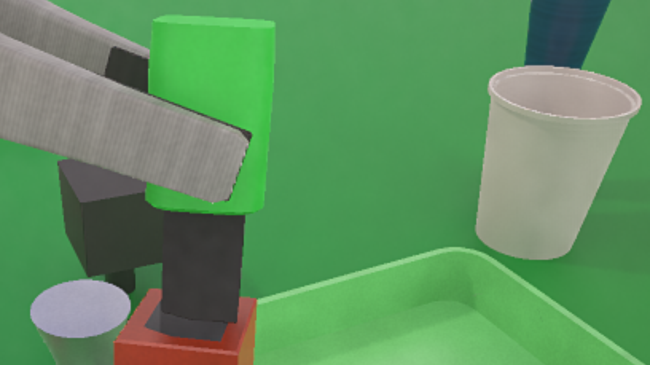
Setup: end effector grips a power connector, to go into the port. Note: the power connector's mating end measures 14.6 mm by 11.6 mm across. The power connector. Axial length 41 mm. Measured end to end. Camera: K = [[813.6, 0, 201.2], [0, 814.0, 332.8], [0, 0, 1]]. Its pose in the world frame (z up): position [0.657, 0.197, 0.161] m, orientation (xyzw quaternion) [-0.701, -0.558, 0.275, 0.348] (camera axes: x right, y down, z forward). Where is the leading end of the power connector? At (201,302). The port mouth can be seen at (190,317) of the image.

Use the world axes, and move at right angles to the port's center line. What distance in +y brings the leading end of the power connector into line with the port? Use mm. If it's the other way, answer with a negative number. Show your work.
Move right ≈ -1.8 mm, along [0.23, 0.97, -0.02]
Move away from the camera ≈ 0.1 mm, along [-0.95, 0.22, -0.21]
y: -1.8 × 0.97 + 0.1 × 0.22 = -1.7 mm
Final answer: -1.7
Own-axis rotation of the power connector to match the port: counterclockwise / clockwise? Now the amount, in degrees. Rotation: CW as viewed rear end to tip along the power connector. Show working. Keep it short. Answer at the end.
Across its tip, its midline runs from (164,300) to (238,305)
Matched to the port, that would run from (165,298) to (238,307)
So it's rolled about 6° counterclockwise
Final answer: Clockwise, 6°
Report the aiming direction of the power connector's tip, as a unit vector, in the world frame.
[0.21, -0.10, -0.97]
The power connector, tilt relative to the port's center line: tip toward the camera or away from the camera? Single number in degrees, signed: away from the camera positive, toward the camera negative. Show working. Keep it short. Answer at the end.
Tip at (201,302)
30 mm back along its center line: (211,107)
If it were straight, that would be at (207,107)
The difference has a component of 0.5 px away from the camera
At about 1.2 px/mm, that's 0.5 / 1.2 = 0.4 mm
Its rear end leans asin(0.4 / 30) = 1° that way, so its tip points toward the camera
Final answer: -1
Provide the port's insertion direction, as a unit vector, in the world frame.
[0.20, -0.07, -0.98]
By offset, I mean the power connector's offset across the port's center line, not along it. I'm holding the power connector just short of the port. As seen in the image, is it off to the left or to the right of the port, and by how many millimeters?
To the right, 1.8 mm
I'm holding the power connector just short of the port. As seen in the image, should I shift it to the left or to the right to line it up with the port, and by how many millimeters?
To the left, 1.8 mm
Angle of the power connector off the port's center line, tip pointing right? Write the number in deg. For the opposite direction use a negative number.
-1
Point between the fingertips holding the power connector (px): (251,150)
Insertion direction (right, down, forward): [-0.03, 0.91, 0.42]
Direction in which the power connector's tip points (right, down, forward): [-0.05, 0.91, 0.41]
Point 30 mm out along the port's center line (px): (194,125)
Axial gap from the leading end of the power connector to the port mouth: 2.5 mm
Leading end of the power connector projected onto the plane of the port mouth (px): (201,317)
